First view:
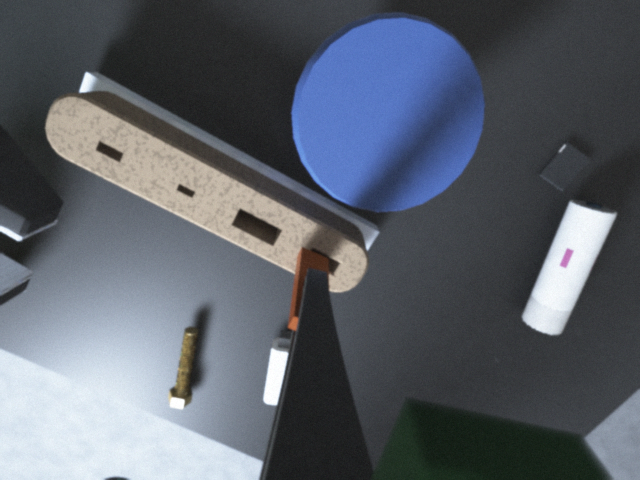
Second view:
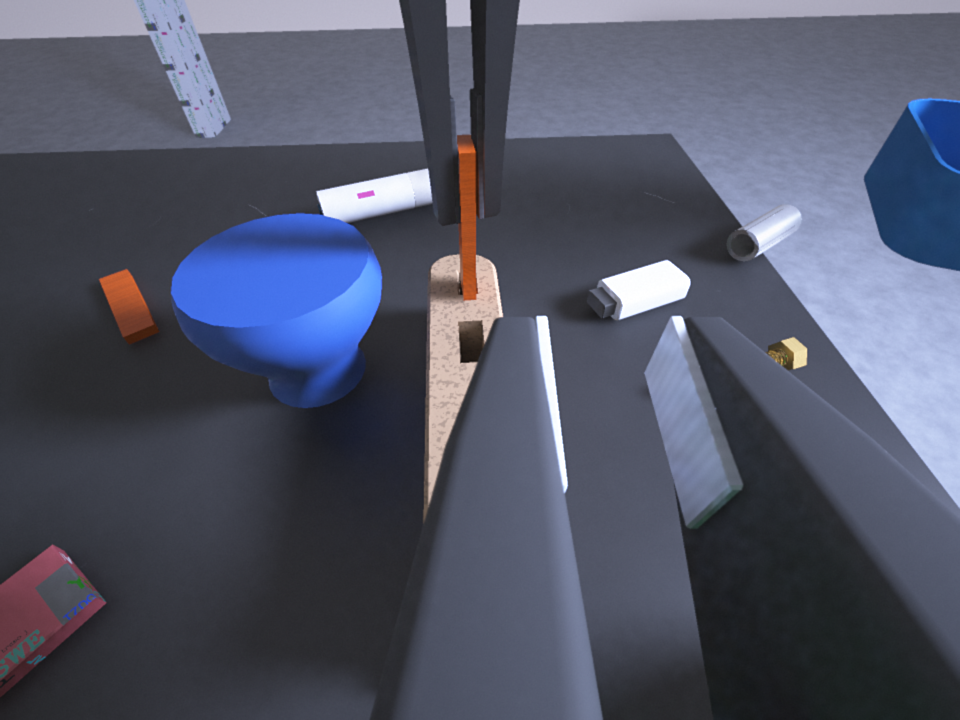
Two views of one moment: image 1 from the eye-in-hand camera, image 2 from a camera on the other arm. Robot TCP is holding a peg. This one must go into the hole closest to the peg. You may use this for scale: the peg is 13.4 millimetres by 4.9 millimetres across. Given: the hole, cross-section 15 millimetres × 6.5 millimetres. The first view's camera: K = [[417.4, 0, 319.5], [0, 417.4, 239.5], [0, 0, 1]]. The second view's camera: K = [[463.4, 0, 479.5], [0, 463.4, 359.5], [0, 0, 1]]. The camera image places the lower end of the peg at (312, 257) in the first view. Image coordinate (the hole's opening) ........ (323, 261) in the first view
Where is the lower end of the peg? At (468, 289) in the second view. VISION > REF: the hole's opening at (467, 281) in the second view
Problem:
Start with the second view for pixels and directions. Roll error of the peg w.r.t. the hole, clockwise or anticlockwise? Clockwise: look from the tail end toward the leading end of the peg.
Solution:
anticlockwise

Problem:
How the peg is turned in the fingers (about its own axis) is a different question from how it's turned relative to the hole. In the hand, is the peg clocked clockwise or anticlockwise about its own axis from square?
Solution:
clockwise

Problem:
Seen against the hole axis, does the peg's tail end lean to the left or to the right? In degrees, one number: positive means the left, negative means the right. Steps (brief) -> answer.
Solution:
Leading end at (468, 289)
50 mm back along its center line: (465, 165)
If it were straight, that would be at (462, 165)
The difference has a component of 2.8 px to the right
At about 3.14 px/mm, that's 2.8 / 3.14 = 0.9 mm
Its tail end leans asin(0.9 / 50) = 1° that way, so its leading end points to the left
Answer: -1

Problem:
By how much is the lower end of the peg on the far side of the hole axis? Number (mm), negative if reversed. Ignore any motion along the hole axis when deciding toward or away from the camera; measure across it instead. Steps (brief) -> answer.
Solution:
The second view: leading end at (468, 289), hole at (467, 281)
The first view: leading end at (312, 257), hole at (323, 261)
Let g be the gap along the axis, d the offset away from the second view's camera, and s the offset to the right in the second view
s ≈ 0.3 mm
In the second view it looks -3.1 mm out along the axis: 0.79 g + 0.61 d = -3.1
In the first view it looks -4.6 mm across the axis (right is positive): 0.85 d - 0.53 s = -4.6
Solving: g = 0.1 mm, d = -5.2 mm
Answer: -5.2
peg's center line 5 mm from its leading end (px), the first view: (312, 261)
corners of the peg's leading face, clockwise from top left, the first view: (301, 246), (328, 258), (323, 267), (297, 255)
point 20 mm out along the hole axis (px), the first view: (323, 281)
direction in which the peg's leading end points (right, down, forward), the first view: [0.01, -0.39, 0.92]
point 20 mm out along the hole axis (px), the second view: (465, 238)
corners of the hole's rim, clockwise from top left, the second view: (458, 270), (474, 270), (476, 292), (459, 293)
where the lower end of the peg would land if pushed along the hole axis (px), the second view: (468, 289)
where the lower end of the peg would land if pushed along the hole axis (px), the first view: (312, 256)

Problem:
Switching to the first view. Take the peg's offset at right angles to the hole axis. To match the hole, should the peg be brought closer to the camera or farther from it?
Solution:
Farther

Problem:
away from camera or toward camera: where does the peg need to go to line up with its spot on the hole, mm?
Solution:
away from camera, 2.4 mm
